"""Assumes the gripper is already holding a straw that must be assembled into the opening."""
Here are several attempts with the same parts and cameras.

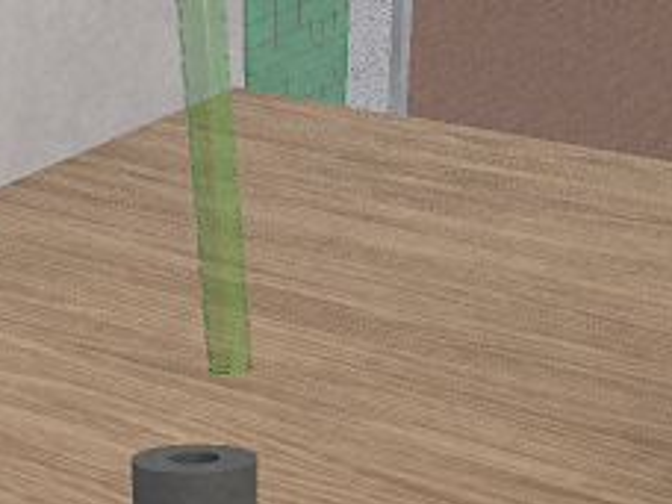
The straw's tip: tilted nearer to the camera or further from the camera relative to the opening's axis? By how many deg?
0 deg
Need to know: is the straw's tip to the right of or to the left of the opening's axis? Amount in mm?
4.0 mm right
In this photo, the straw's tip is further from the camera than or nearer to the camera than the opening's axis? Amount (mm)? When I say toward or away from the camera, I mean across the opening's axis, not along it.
7.4 mm further

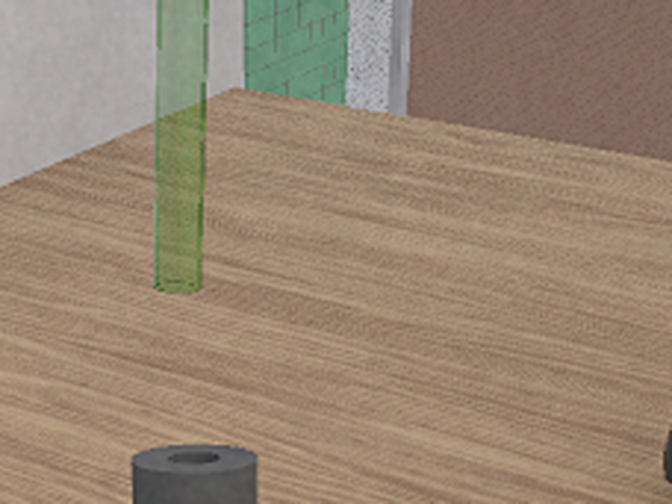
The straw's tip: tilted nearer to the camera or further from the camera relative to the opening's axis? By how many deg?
6 deg further
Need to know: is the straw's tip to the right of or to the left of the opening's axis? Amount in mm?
1.5 mm left
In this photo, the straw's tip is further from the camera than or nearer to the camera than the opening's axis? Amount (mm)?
0.9 mm nearer

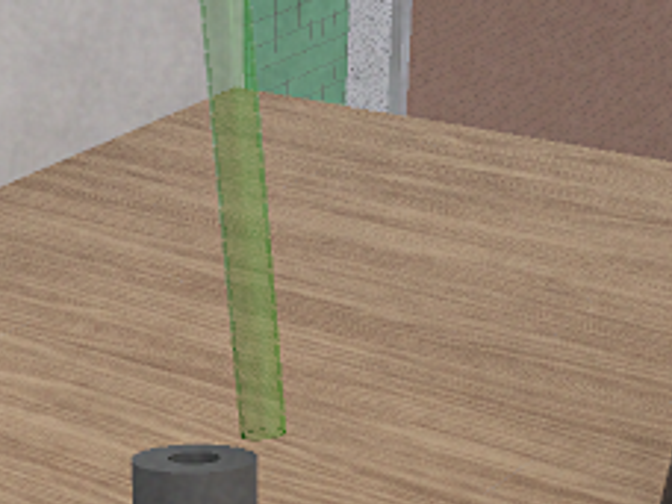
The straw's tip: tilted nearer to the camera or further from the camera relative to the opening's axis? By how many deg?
1 deg further
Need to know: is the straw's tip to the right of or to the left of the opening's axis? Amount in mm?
7.4 mm right
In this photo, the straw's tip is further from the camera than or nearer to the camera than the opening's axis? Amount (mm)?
1.7 mm further

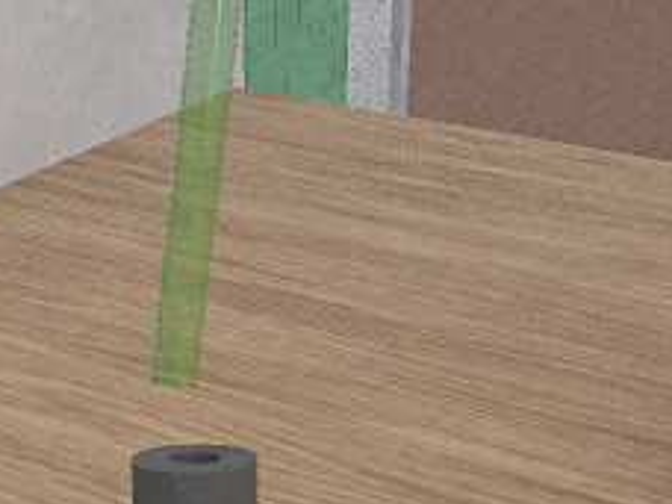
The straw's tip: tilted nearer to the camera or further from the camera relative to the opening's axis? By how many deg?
3 deg nearer
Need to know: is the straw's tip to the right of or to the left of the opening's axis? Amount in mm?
2.1 mm left
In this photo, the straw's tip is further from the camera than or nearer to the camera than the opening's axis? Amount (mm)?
0.3 mm nearer

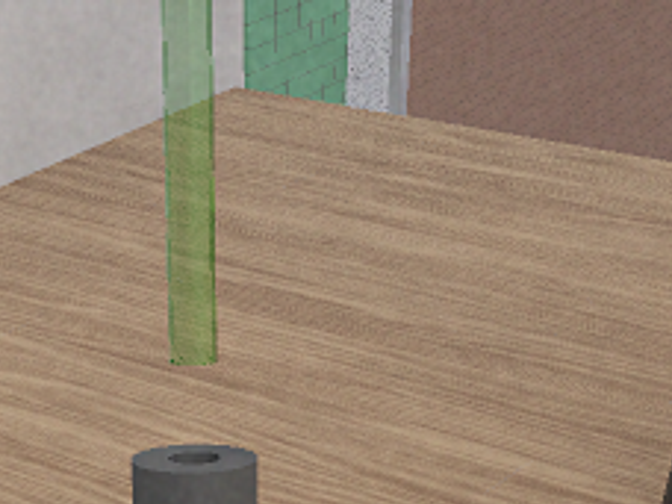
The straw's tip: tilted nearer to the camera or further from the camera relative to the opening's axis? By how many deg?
0 deg
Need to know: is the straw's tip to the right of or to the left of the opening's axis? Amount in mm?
0.0 mm
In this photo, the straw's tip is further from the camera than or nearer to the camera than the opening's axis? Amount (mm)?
0.0 mm
